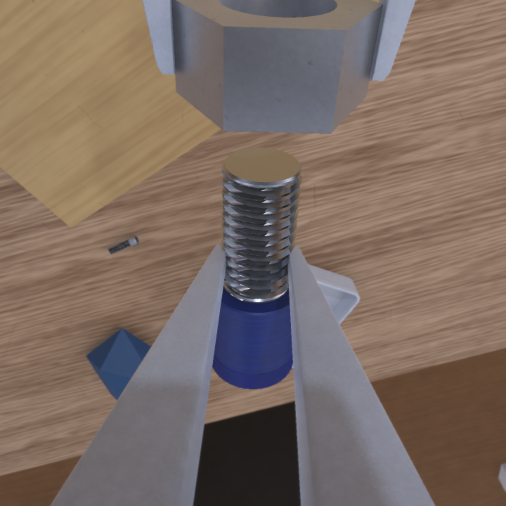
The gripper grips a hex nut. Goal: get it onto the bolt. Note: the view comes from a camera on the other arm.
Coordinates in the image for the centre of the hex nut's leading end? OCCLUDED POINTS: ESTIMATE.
(271, 95)
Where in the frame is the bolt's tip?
(262, 163)
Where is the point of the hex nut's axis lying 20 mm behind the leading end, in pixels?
(277, 2)
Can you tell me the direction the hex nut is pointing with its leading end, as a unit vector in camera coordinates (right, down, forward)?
[-0.04, 0.77, 0.63]
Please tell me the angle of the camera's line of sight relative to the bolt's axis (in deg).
63°
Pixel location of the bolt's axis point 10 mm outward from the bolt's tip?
(264, 131)
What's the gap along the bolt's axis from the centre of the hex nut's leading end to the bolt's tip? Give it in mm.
25.8 mm
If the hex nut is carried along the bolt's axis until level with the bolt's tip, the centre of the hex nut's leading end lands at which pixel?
(266, 192)
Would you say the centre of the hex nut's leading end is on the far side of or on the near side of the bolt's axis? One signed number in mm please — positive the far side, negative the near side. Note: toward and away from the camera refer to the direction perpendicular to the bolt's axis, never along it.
-16.2
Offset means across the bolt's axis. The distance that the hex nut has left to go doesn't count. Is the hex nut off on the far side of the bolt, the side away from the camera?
No
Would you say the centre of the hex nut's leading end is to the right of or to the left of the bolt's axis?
right
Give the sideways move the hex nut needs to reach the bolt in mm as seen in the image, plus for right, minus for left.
-1.4 mm
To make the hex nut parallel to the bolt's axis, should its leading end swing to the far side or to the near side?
near side
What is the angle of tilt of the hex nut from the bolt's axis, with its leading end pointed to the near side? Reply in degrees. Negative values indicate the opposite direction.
-3
